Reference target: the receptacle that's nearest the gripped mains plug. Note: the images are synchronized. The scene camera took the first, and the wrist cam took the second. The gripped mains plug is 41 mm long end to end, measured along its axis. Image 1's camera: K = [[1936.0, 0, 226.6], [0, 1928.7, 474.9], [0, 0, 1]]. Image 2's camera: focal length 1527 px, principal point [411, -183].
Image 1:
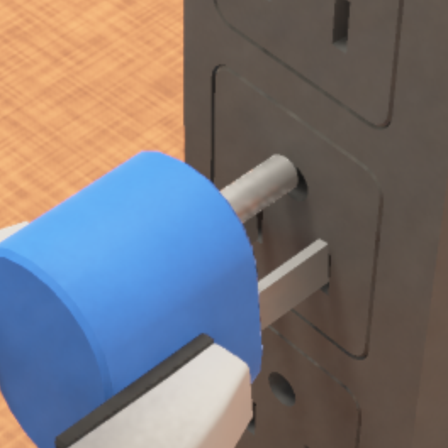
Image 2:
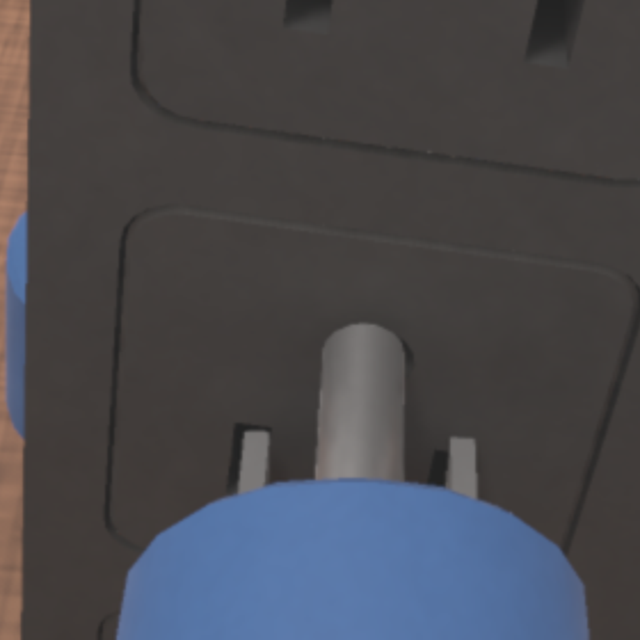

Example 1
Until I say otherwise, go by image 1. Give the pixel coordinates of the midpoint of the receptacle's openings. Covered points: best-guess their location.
[290, 215]
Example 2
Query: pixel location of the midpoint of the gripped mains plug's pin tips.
[288, 206]
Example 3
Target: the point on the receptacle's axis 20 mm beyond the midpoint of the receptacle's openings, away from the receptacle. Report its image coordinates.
[172, 289]
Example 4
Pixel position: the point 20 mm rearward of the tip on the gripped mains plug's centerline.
[174, 285]
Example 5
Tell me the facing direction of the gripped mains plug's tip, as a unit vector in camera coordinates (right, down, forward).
[0.71, -0.54, 0.45]
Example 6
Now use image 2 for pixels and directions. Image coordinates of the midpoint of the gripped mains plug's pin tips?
[361, 409]
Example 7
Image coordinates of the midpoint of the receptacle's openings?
[356, 422]
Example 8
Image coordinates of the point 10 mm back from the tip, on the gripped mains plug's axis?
[355, 562]
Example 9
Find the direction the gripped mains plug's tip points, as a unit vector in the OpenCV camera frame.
[0.00, -0.52, 0.85]
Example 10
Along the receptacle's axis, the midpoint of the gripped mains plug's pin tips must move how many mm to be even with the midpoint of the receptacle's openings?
1 mm
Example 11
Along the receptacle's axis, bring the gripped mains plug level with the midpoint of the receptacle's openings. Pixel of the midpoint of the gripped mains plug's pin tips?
[361, 401]
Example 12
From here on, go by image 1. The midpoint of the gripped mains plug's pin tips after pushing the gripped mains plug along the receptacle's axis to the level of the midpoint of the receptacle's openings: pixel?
[292, 204]
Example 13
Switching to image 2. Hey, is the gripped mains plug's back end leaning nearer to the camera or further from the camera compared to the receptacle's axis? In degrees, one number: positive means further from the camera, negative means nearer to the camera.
1
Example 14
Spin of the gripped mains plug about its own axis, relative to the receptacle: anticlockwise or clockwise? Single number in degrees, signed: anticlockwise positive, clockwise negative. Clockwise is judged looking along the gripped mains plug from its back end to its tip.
5
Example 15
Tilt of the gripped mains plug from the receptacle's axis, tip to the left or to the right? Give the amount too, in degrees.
left, 3°
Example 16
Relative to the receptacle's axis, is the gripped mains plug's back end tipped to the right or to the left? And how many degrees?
right, 3°
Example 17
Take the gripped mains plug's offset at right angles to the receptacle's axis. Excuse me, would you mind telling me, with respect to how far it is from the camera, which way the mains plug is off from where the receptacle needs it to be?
Too near the camera
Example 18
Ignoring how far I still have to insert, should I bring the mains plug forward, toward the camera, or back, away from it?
I should bring it back.
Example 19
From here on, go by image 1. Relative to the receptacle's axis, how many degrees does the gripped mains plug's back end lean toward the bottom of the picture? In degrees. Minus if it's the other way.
3
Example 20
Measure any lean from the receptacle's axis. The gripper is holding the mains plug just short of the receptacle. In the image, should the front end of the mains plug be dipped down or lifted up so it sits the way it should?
down
